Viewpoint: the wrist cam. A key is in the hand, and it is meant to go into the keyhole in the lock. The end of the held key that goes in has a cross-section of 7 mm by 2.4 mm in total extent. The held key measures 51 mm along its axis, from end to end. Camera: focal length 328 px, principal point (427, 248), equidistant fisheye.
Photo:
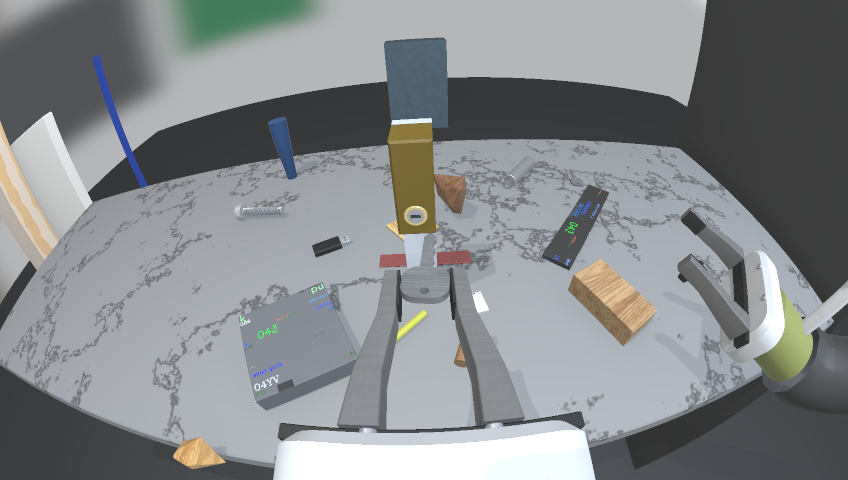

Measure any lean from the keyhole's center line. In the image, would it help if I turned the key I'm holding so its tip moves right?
No
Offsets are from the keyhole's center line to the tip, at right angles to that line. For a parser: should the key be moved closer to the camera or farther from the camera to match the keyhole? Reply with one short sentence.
It should be moved farther from the camera.
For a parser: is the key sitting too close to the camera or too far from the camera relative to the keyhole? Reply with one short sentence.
It is too close to the camera.
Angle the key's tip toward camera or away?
toward
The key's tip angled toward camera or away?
away
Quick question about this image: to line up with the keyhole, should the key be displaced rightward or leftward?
It should be displaced leftward.
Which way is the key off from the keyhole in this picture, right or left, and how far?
Right, 9.9 mm
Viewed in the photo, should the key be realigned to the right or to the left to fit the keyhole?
Left
